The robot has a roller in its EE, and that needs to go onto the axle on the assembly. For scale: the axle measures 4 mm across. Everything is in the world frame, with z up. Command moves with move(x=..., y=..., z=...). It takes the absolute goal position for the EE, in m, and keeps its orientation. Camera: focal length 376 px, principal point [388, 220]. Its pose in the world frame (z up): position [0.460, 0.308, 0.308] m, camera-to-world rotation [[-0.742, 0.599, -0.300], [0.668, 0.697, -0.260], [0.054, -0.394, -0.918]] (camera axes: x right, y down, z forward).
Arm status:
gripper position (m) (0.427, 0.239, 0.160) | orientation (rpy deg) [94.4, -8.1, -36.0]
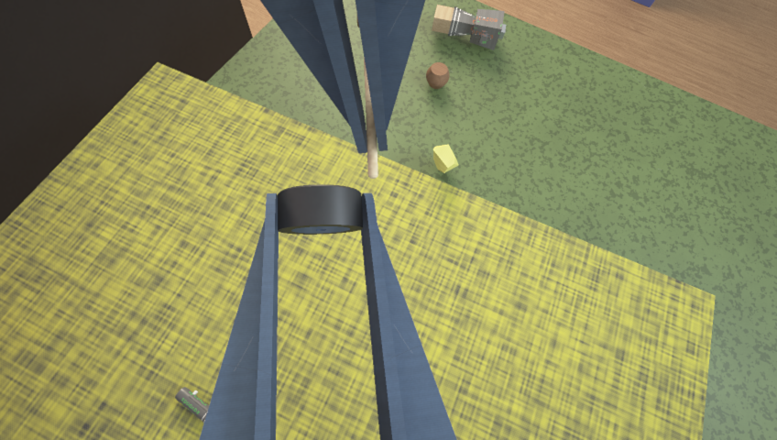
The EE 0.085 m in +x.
move(x=0.512, y=0.239, z=0.160)
